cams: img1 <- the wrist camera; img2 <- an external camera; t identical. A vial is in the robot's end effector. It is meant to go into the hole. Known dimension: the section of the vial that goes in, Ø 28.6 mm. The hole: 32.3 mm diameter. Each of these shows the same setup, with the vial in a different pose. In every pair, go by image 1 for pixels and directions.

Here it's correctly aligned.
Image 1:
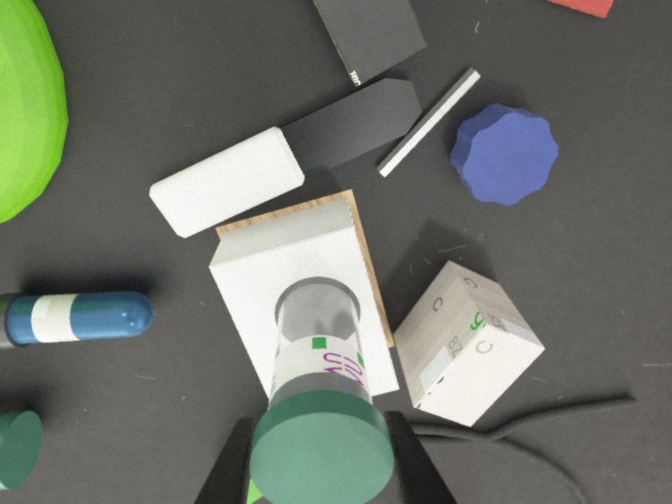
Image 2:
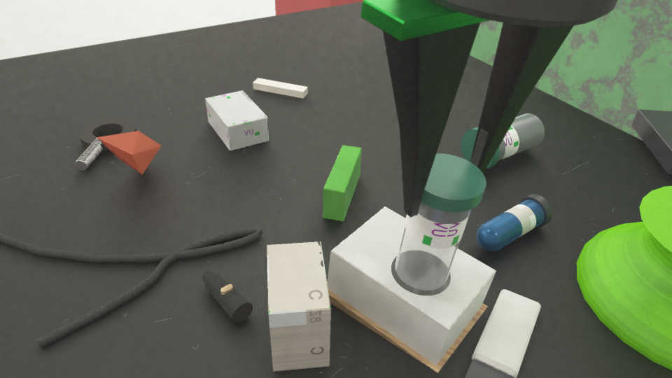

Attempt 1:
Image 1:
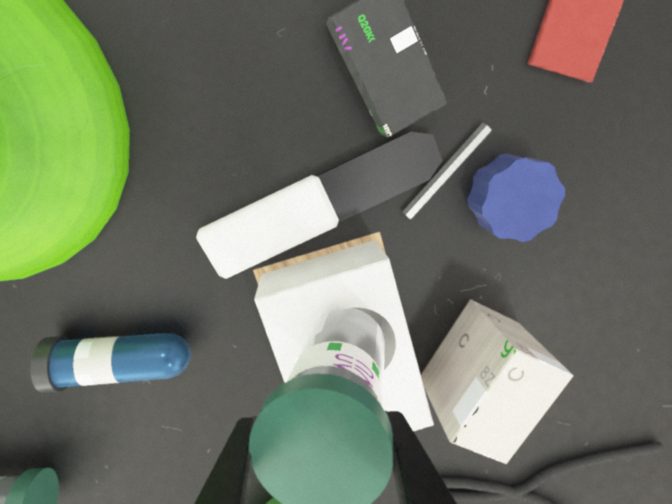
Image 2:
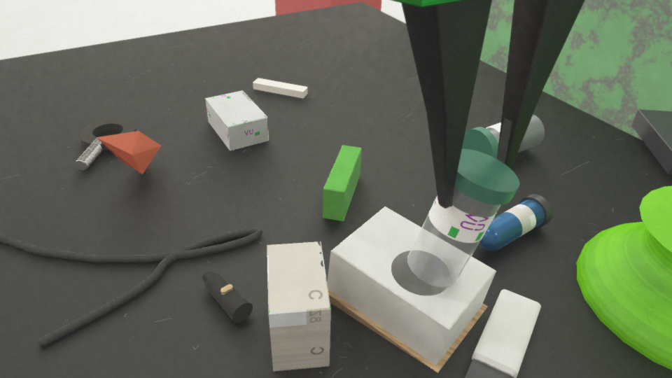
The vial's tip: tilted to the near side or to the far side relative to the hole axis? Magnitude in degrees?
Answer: 5° to the far side
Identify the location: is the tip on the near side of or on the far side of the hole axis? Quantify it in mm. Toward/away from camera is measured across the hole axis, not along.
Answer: 4 mm to the near side
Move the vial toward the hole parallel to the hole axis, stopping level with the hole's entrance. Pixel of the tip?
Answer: (345, 337)
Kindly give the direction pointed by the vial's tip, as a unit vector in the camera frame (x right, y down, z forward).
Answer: [0.12, -0.21, 0.97]
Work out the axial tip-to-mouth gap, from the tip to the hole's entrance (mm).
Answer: 4

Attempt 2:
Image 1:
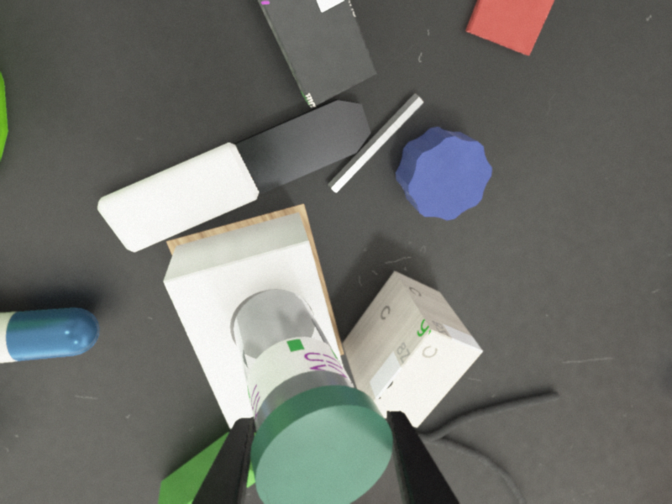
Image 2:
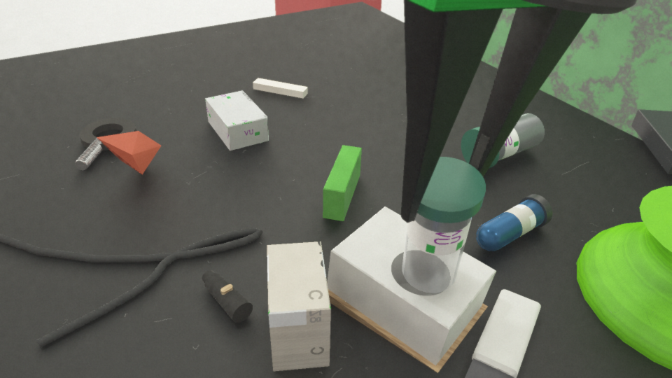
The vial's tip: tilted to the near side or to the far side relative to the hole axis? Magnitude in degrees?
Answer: 1° to the far side
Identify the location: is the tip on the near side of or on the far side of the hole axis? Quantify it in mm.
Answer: 5 mm to the near side
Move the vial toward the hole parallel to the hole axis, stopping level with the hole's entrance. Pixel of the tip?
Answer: (272, 315)
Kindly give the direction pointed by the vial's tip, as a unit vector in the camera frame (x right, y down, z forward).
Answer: [-0.32, -0.37, 0.87]
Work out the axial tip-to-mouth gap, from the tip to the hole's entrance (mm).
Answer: 5

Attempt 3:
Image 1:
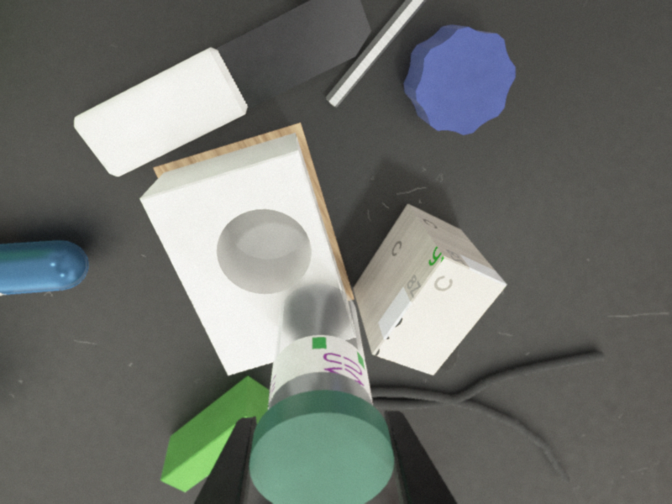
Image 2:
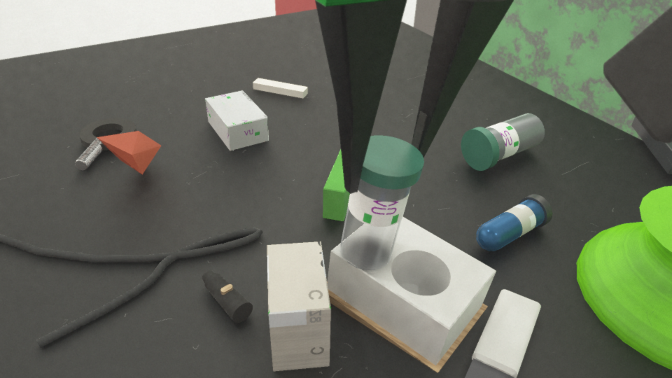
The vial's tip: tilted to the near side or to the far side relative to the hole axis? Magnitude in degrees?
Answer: 0°
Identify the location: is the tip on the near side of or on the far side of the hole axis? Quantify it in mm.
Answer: 26 mm to the far side
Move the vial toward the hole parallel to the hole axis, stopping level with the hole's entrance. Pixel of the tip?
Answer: (317, 314)
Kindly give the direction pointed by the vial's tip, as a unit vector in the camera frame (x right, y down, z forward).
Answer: [-0.05, -0.42, 0.91]
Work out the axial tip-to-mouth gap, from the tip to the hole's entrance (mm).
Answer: 1

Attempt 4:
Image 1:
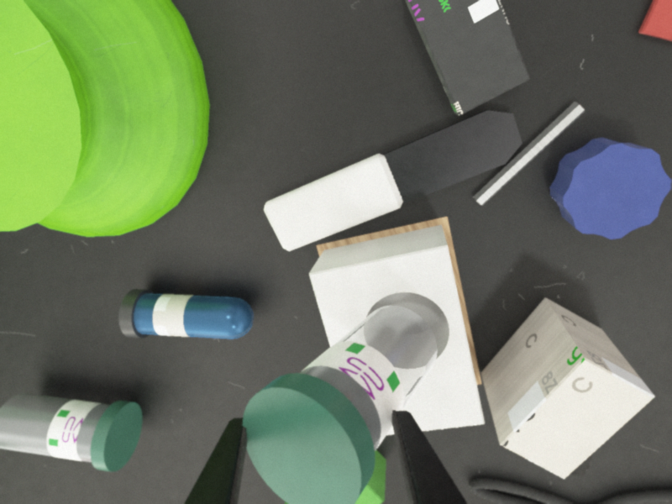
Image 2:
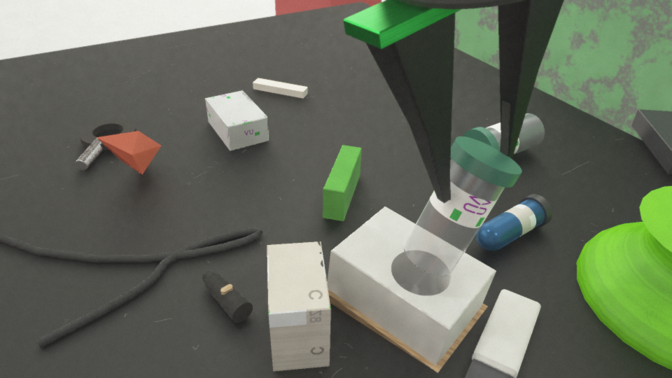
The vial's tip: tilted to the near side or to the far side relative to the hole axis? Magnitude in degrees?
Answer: 1° to the far side
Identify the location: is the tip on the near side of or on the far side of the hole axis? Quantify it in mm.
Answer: 0 mm
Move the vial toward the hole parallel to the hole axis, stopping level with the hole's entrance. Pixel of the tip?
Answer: (400, 330)
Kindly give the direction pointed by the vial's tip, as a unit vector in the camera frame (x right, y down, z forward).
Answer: [0.50, -0.24, 0.83]
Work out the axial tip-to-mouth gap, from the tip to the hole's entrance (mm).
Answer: 9

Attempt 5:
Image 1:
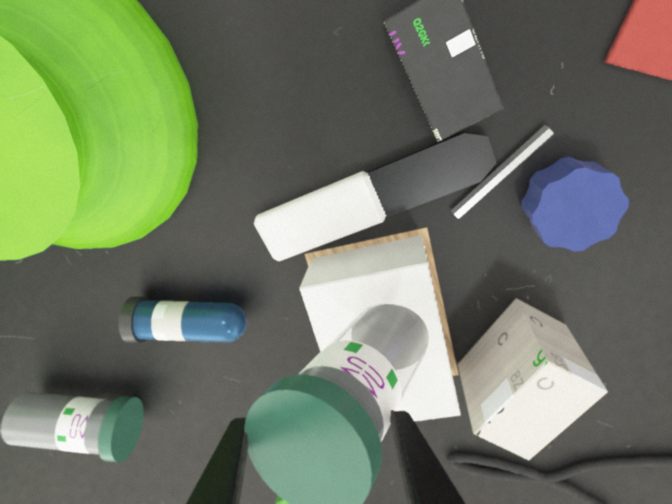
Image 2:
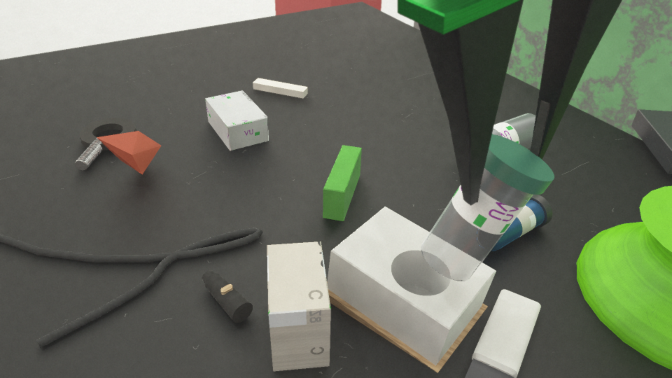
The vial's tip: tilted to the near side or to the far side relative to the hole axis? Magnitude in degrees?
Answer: 6° to the far side
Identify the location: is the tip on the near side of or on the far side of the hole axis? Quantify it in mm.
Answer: 12 mm to the near side
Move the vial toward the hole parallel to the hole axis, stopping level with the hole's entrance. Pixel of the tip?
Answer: (388, 312)
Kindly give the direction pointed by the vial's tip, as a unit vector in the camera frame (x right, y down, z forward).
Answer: [0.41, -0.25, 0.87]
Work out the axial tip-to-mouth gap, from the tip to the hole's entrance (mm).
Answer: 19
